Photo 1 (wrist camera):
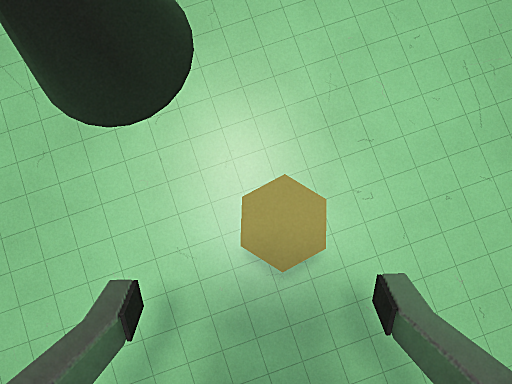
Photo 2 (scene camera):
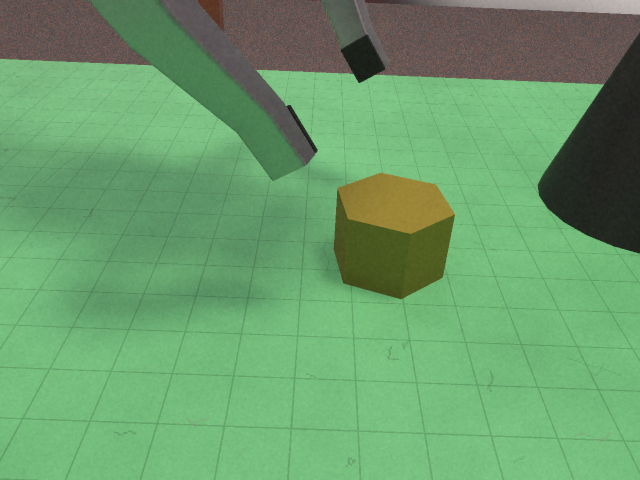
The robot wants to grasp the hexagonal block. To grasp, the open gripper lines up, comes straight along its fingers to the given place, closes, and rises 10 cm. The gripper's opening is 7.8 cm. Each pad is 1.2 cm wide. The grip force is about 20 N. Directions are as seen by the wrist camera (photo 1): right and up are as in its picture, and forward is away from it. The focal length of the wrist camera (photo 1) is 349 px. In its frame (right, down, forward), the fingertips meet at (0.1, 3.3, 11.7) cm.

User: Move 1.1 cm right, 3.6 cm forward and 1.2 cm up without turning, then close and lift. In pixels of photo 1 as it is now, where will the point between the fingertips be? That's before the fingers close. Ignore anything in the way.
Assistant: (281, 238)

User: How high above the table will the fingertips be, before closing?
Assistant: 1.4 cm

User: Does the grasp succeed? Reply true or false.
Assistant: true
